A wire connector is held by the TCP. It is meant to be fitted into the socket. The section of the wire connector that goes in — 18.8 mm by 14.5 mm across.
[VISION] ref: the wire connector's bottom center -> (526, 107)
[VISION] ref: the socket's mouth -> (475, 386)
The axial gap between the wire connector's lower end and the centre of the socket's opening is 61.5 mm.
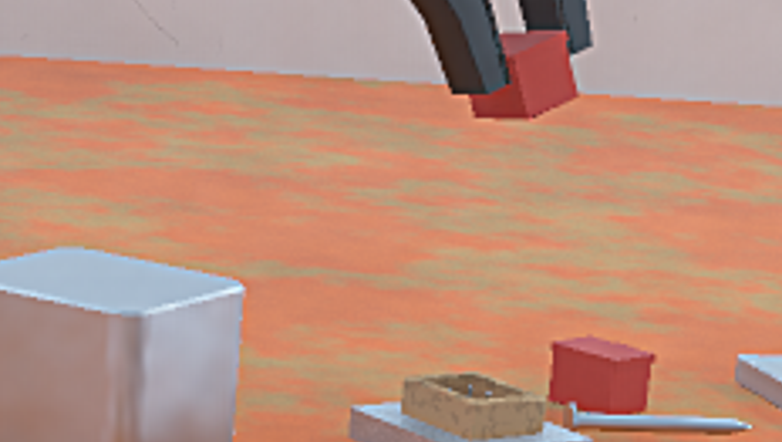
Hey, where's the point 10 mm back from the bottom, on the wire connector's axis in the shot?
(515, 62)
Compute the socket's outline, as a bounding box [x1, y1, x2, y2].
[421, 374, 529, 400]
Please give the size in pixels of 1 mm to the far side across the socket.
1.0
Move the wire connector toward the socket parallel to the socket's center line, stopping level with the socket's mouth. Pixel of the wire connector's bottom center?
(497, 387)
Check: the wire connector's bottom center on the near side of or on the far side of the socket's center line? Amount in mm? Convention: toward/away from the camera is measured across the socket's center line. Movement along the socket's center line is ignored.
Can't tell exactly from this view: somewhere between 6.0 mm to the near side and 8.0 mm to the far side. A closer look or another angle would help.
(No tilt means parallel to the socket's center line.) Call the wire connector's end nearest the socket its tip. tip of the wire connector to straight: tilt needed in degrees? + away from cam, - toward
-6°
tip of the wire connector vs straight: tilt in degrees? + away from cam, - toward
+6°
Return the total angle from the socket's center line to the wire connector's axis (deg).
21 degrees
